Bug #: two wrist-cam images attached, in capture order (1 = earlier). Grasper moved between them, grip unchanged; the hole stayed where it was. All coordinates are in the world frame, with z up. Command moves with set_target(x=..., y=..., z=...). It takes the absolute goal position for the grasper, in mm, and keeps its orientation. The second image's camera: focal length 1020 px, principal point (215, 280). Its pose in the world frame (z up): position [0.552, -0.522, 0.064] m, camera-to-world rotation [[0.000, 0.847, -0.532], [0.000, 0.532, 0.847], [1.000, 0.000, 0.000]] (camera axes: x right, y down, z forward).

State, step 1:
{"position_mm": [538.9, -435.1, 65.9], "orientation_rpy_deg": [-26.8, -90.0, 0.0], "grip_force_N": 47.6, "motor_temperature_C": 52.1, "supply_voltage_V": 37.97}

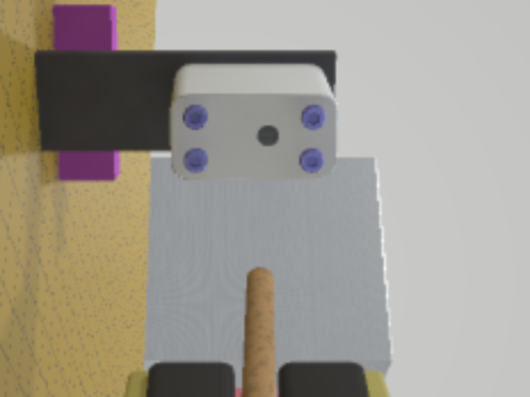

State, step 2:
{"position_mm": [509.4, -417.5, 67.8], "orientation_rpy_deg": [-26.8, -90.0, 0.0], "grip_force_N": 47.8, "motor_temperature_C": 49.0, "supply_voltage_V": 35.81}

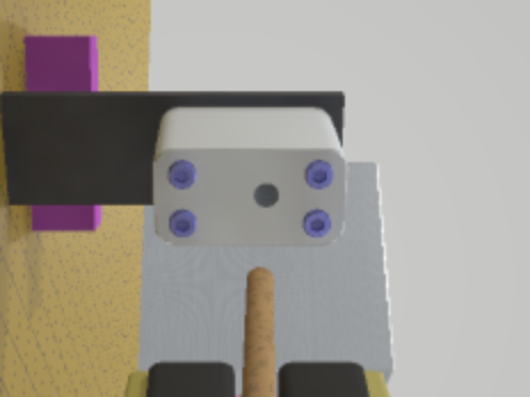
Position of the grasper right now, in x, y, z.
[509.4, -417.5, 67.8]

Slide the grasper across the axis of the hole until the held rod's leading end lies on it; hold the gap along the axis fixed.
set_target(x=509.5, y=-417.3, z=70.6)

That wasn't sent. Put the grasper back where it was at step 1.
set_target(x=538.9, y=-435.1, z=65.9)

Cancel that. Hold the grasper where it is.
set_target(x=509.4, y=-417.5, z=67.8)

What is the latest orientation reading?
[-26.8, -90.0, 0.0]
